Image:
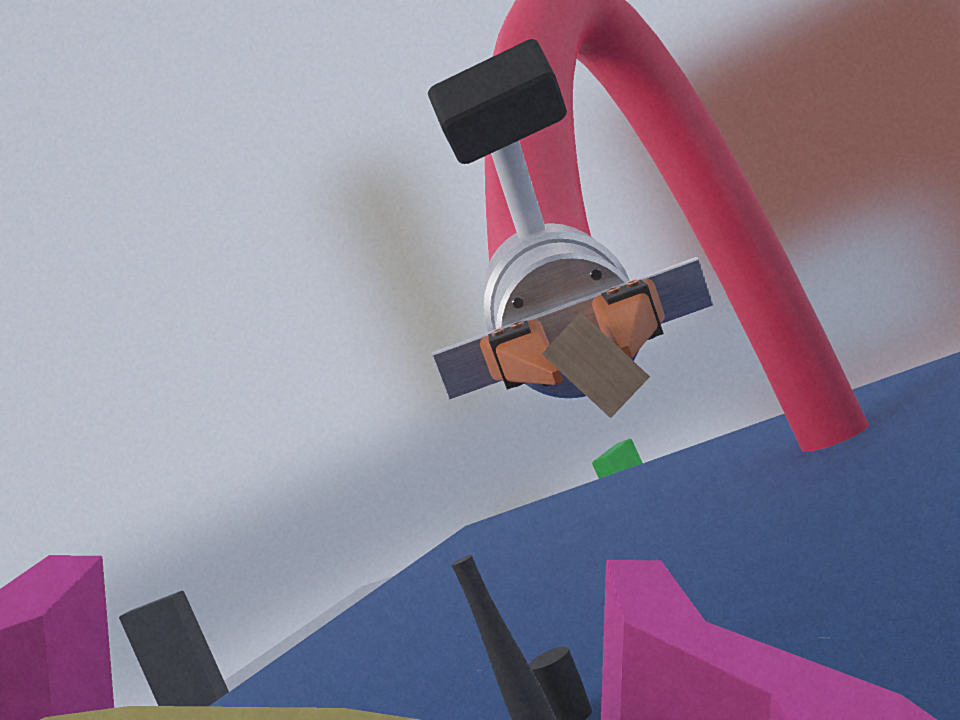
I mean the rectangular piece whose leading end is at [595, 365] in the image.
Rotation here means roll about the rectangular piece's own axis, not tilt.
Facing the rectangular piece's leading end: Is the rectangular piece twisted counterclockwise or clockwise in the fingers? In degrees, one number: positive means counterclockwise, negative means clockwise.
27

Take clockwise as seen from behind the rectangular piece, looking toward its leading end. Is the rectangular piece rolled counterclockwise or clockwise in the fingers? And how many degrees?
clockwise, 27°
